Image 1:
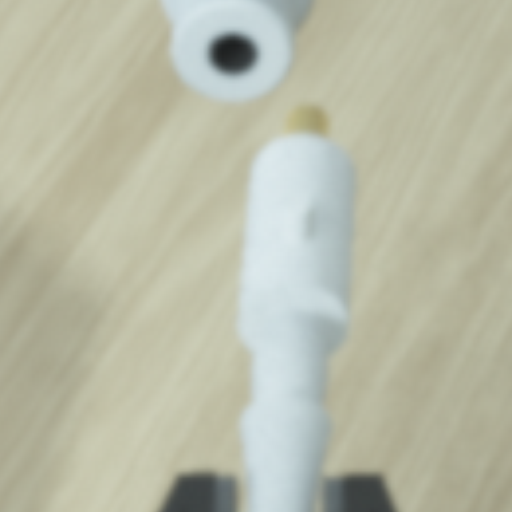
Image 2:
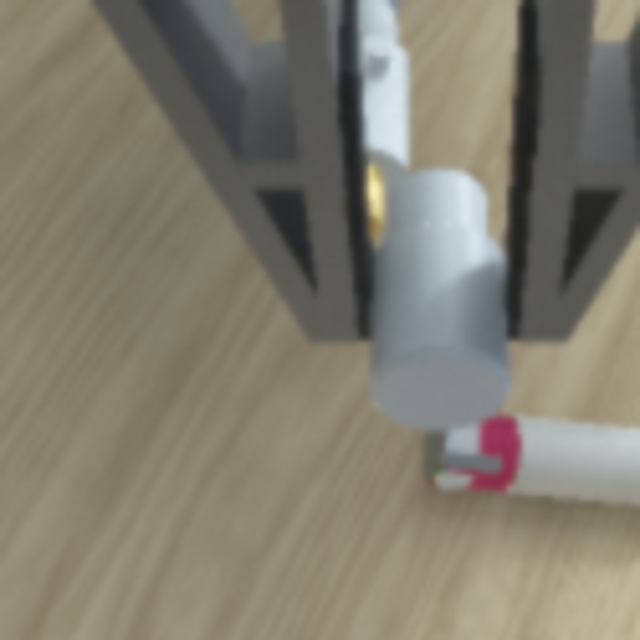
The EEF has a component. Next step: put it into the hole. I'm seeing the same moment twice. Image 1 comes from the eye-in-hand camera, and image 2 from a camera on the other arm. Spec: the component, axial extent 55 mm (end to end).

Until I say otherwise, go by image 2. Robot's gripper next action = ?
Move the component 7 mm to the right and 5 mm nearer to the camera. Then guide it straight in.
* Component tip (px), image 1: [307, 121]
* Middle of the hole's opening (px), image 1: [232, 54]
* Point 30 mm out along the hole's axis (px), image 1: [212, 302]
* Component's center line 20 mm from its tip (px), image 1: [296, 283]
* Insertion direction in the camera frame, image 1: [0.09, -0.78, 0.61]
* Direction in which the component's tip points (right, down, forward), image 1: [0.11, -0.78, 0.61]
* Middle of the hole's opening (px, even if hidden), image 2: [435, 200]
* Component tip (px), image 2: [365, 225]
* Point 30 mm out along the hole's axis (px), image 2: [430, 7]
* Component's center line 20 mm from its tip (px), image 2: [369, 93]
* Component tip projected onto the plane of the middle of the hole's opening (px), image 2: [365, 233]
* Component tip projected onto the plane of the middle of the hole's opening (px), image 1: [307, 113]
